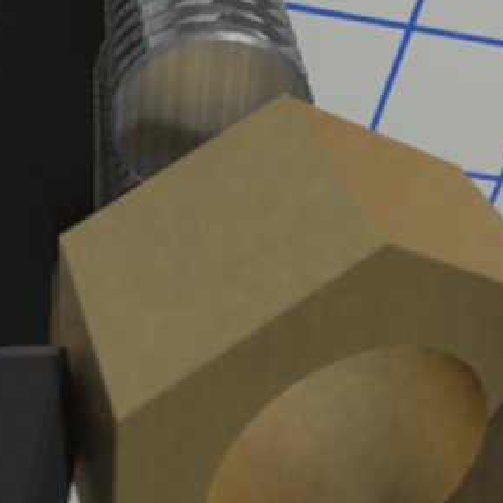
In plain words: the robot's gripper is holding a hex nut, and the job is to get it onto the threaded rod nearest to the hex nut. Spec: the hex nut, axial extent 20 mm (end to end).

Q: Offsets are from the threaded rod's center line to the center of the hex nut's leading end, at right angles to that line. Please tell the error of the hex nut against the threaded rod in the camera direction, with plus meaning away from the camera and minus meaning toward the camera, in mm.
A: +3.1 mm
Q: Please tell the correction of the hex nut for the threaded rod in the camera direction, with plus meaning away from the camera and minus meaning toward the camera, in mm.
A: -3.1 mm
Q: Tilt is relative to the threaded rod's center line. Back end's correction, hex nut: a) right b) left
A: b
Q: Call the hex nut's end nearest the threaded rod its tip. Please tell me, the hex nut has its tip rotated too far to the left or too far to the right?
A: Too far to the left.
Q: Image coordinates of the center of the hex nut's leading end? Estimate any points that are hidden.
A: (263, 292)
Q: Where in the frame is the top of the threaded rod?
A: (213, 122)
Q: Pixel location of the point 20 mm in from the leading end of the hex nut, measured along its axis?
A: (351, 462)
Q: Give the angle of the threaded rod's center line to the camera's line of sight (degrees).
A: 36°
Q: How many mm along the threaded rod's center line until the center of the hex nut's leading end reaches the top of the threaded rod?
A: 23.7 mm
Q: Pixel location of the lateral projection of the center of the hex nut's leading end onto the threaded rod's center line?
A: (237, 271)
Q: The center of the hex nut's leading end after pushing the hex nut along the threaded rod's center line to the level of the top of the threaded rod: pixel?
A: (234, 141)
